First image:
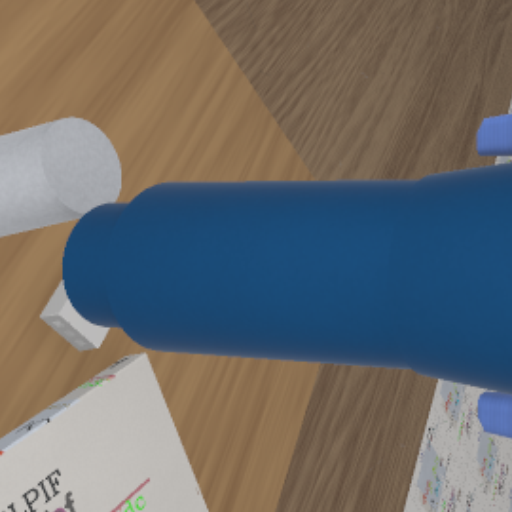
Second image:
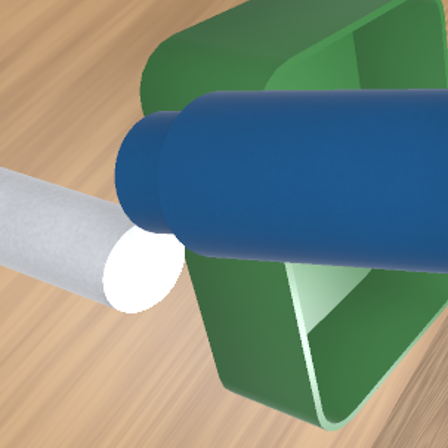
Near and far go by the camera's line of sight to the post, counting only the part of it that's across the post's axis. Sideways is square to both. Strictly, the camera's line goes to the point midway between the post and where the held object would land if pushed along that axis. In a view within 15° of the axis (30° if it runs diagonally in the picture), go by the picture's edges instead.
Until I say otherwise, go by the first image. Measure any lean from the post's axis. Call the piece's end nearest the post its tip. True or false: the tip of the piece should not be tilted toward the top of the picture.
True
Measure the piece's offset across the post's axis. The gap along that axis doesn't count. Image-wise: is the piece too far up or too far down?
Too far down
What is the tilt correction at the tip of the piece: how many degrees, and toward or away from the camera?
5° toward the camera
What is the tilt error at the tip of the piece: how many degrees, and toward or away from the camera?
5° away from the camera
